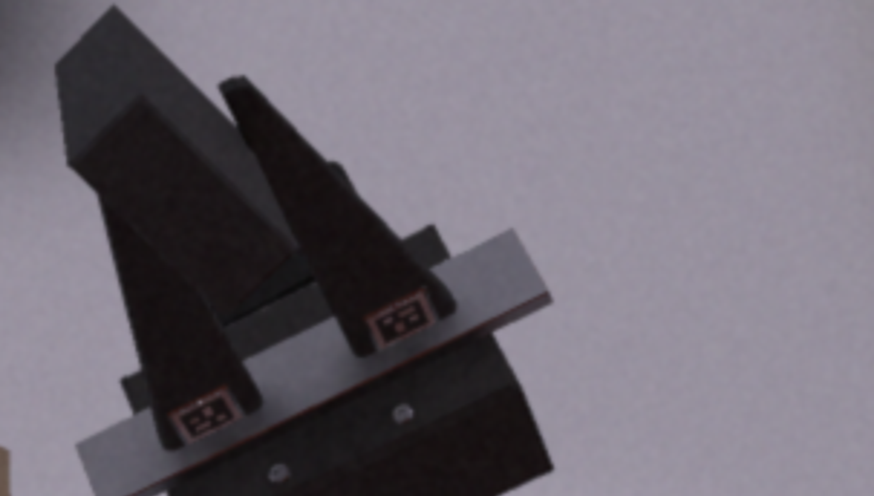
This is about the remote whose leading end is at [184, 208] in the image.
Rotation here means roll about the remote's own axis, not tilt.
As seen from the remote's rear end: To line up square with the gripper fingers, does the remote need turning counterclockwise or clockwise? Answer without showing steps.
counterclockwise
